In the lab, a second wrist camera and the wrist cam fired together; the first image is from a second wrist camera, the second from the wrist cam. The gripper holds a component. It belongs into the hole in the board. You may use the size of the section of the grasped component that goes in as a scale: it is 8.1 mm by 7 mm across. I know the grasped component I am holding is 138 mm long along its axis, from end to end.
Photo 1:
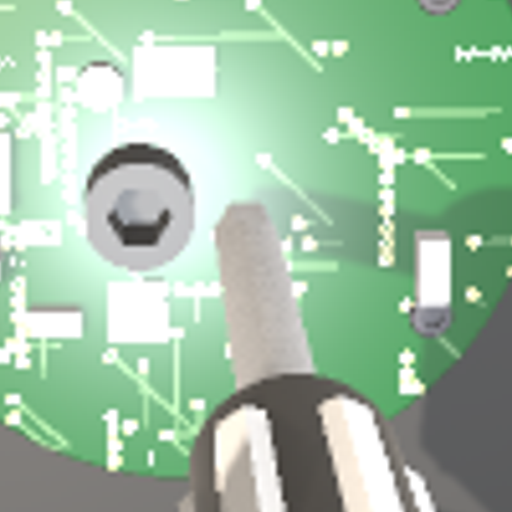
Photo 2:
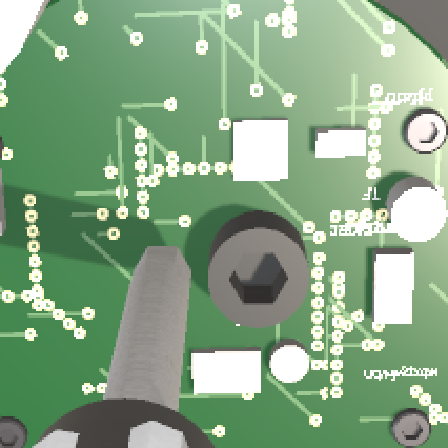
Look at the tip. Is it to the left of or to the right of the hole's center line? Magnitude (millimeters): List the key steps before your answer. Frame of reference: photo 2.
Tip at (162, 269), hole at (258, 278)
Gap along the axis ≈ 0.2 mm
Pushed straight in, it lands at (162, 269)
Its miss has a component of 96.2 px to the left
Scale that way ≈ 7.12 px/mm
Offset = 96.2 / 7.12 = 13.5 mm
Final answer: 13.5 mm left

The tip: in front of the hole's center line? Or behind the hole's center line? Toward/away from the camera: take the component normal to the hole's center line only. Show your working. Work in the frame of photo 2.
Photo 2: tip at (162, 269), hole at (258, 278)
Photo 1: tip at (244, 228), hole at (139, 217)
Let g be the gap along the axis, d the offset away from photo 2's camera, and s the offset to the right in photo 2
s ≈ -13.5 mm
In photo 2 it looks -2.4 mm out along the axis: 0.27 g + 0.96 d + 0.12 s = -2.4
In photo 1 it looks 1.6 mm out along the axis: 0.28 g - 0.96 d - 0.06 s = 1.6
Solving: g = 0.0 mm, d = -0.8 mm
Final answer: in front

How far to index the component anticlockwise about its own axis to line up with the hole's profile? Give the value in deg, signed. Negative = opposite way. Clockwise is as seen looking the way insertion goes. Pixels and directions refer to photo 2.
+3

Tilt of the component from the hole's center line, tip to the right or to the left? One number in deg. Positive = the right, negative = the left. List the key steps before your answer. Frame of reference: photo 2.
Tip at (162, 269)
50 mm back along its center line: (142, 393)
If it were straight, that would be at (142, 393)
The difference has a component of 0.0 px to the right
At about 9.2 px/mm, that's 0.0 / 9.2 = 0.0 mm
Its back end leans asin(0.0 / 50) = 0° that way
Final answer: 0
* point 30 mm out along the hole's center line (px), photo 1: (140, 291)
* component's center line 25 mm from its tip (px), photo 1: (257, 289)
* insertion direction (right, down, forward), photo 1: [-0.08, -0.34, 0.94]
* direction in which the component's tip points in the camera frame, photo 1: [-0.08, -0.34, 0.94]
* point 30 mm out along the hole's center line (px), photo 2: (262, 346)
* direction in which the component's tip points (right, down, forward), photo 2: [0.08, -0.45, 0.89]
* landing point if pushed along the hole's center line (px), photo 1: (244, 228)
